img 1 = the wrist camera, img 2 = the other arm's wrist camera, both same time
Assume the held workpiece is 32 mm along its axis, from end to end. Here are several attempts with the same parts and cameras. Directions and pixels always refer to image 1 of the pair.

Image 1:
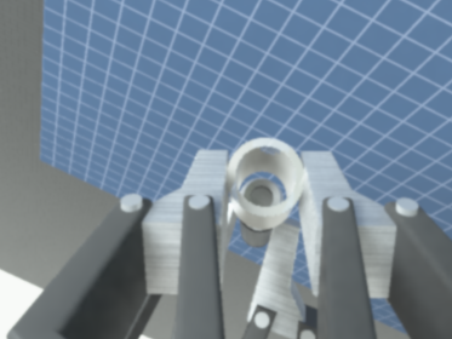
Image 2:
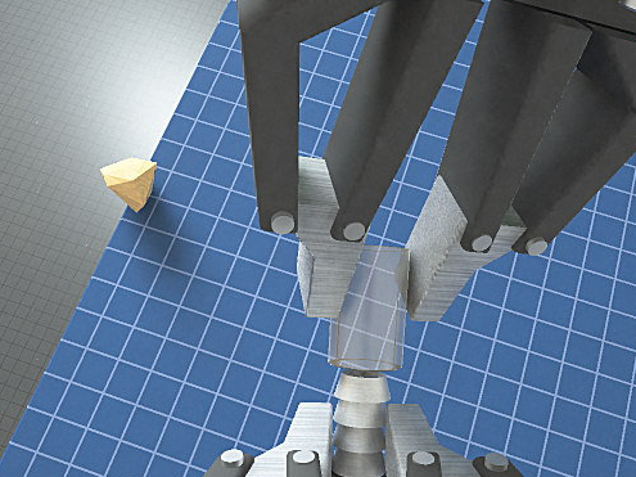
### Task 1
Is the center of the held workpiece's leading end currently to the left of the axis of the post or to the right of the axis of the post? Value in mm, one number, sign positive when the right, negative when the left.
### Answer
0
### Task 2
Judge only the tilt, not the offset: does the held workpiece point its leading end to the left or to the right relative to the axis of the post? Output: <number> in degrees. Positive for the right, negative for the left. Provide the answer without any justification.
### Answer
0.0
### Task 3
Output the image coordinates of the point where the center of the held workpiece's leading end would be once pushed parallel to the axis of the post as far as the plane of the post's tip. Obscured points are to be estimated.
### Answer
(262, 197)
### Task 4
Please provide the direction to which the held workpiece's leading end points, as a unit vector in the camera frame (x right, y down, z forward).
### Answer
[0.01, 0.44, 0.90]

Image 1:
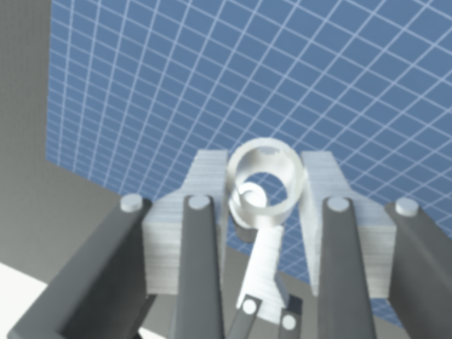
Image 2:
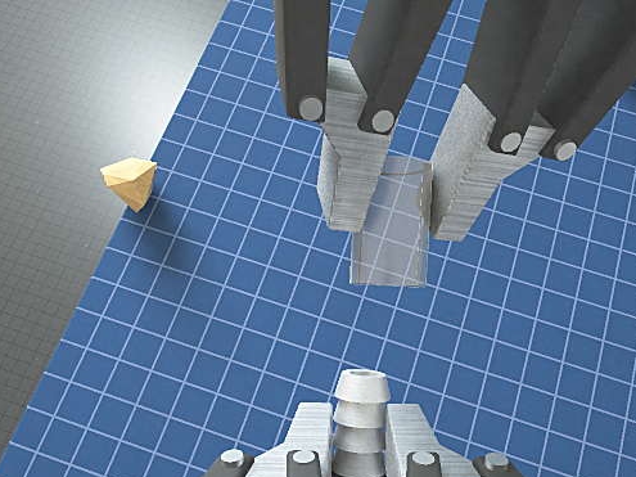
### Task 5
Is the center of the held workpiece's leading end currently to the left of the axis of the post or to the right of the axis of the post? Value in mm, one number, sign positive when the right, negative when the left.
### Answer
4
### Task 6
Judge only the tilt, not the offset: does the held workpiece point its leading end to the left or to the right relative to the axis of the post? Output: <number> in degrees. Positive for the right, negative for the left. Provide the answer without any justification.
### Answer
0.5
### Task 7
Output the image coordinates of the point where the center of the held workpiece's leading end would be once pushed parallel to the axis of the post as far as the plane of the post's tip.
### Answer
(261, 206)
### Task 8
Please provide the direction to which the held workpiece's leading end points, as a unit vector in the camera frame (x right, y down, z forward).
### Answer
[0.02, 0.44, 0.90]
